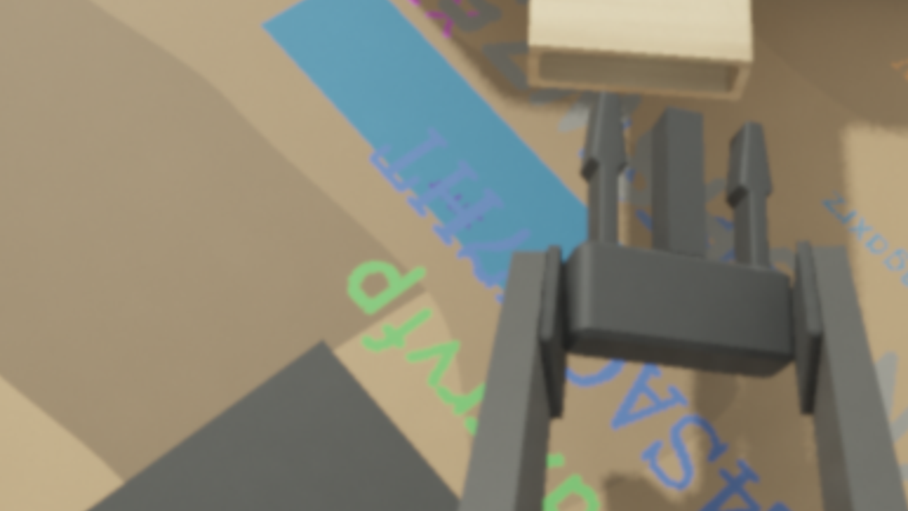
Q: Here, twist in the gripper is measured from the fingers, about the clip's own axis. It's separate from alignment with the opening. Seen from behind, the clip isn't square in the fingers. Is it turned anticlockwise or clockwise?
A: clockwise

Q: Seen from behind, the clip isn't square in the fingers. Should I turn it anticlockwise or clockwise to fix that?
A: anticlockwise

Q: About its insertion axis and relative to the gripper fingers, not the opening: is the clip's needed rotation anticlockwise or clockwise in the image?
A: anticlockwise

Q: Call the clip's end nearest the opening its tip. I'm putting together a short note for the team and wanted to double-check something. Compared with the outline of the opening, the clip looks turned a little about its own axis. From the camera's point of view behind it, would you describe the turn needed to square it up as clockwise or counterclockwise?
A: Counterclockwise

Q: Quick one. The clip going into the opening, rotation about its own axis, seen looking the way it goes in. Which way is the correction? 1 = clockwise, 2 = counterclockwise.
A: 2

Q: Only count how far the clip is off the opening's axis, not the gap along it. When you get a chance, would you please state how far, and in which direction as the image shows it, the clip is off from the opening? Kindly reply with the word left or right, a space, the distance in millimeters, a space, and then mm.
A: right 6 mm

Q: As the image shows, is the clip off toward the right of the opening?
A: Yes

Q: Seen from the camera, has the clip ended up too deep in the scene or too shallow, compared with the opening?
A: Too deep

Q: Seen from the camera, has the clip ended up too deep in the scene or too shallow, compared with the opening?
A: Too deep

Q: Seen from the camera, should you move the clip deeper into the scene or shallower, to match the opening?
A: Shallower
